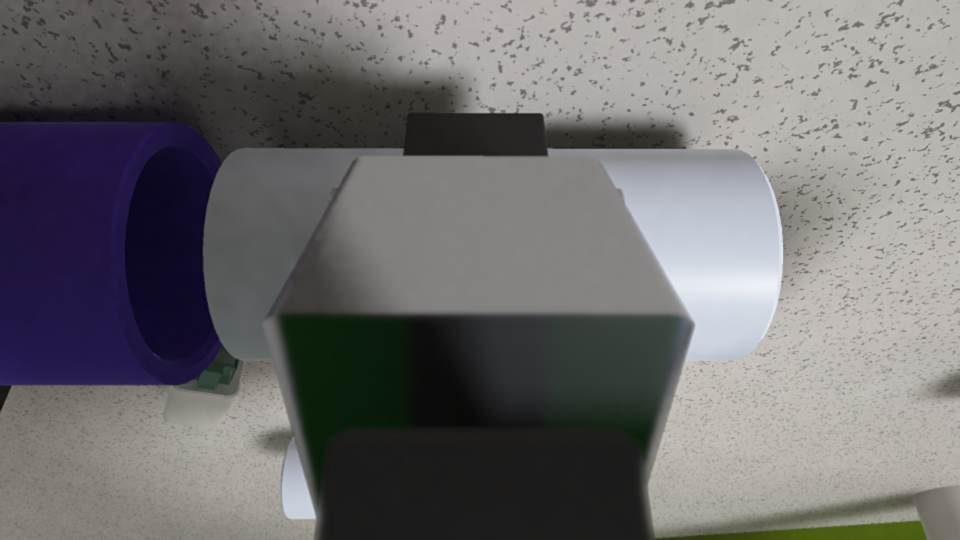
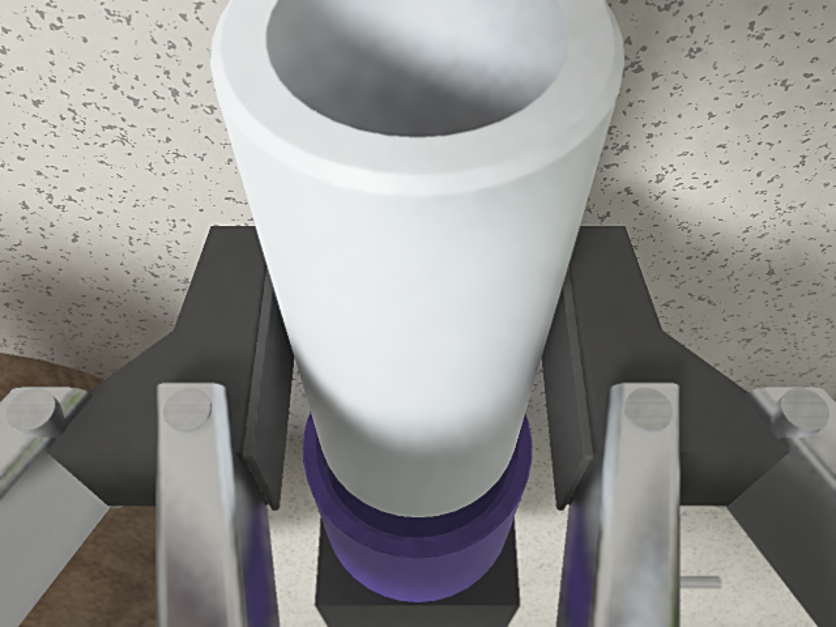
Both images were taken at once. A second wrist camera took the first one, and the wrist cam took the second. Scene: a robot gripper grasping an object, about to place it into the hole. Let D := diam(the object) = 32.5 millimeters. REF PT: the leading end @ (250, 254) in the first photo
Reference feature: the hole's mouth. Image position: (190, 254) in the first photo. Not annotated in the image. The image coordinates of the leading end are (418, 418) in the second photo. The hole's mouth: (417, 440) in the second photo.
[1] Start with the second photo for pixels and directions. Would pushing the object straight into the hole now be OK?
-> Yes. It's lined up and straight, so guide it straight in.
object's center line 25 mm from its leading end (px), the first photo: (411, 254)
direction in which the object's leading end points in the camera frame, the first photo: [-1.00, 0.00, 0.00]
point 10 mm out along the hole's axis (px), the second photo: (417, 416)
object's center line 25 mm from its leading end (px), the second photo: (418, 343)
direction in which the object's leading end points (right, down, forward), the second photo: [0.00, 0.53, 0.85]
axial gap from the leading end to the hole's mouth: 9.2 mm
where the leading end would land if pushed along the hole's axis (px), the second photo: (418, 440)
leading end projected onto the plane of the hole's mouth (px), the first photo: (191, 254)

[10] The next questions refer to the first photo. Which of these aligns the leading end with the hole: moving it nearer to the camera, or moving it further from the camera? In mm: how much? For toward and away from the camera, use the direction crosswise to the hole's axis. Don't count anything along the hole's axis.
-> 0.1 mm nearer
